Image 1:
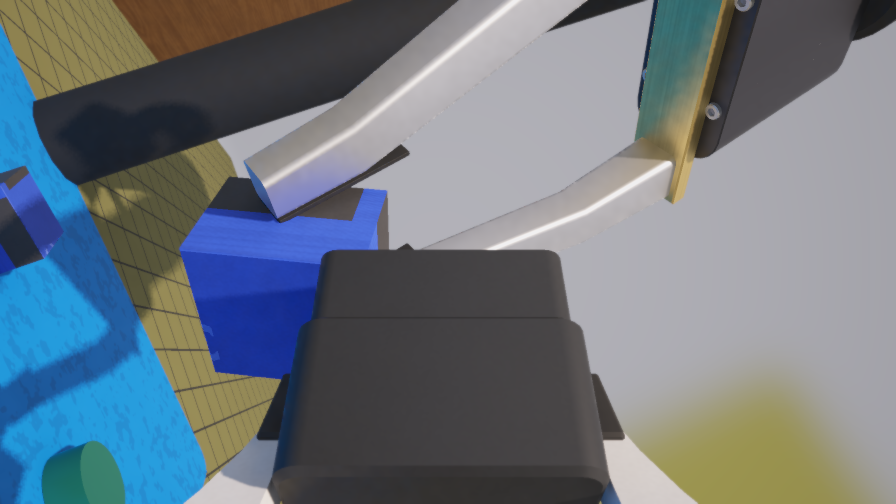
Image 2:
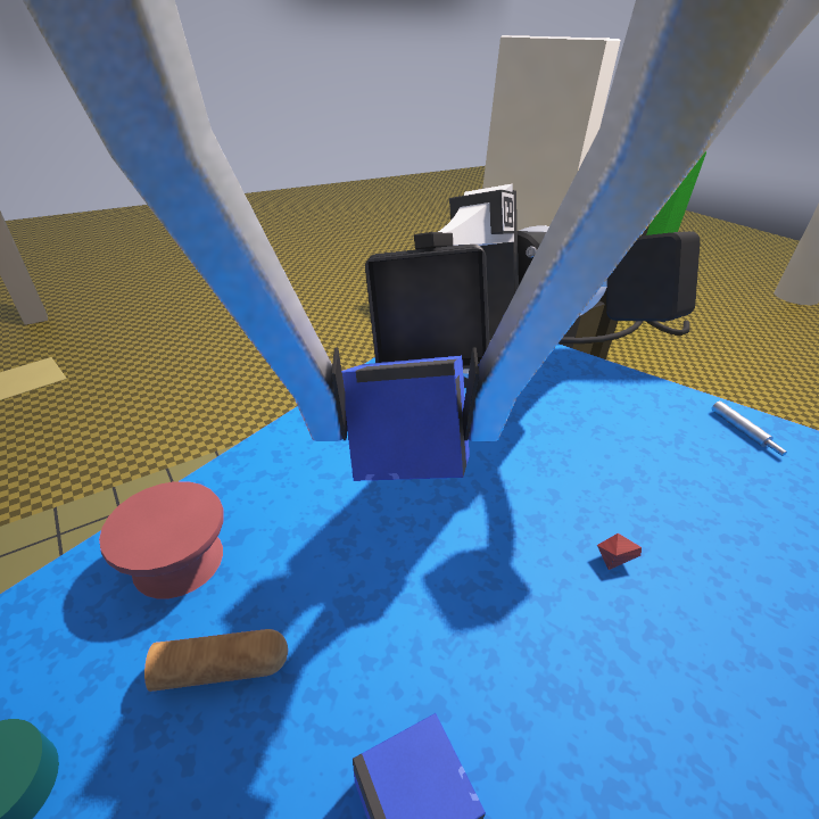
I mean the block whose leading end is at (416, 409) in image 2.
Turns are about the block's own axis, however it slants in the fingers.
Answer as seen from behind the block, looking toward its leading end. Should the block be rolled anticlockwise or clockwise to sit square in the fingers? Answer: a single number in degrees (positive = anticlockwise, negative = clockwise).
-6

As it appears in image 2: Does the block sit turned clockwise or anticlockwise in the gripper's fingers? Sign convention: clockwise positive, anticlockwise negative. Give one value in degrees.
-6
